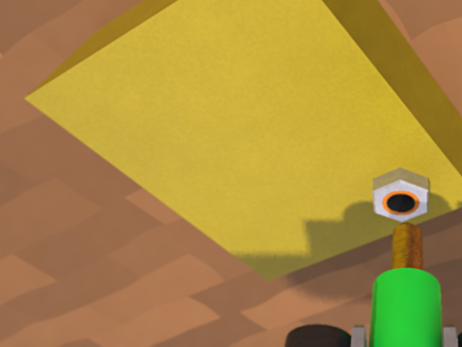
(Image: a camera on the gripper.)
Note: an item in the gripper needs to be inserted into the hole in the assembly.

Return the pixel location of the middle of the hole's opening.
[400, 203]
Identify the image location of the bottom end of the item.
[407, 229]
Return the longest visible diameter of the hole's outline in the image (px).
29
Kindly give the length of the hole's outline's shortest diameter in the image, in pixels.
19
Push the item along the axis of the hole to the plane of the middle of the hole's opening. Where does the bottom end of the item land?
[407, 200]
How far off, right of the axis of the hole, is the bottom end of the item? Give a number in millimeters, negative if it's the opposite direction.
1.3
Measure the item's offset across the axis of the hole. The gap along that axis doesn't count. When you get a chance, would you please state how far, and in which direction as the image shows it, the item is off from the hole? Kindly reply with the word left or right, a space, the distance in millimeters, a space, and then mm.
right 1.3 mm
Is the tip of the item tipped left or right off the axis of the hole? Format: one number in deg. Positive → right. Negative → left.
1
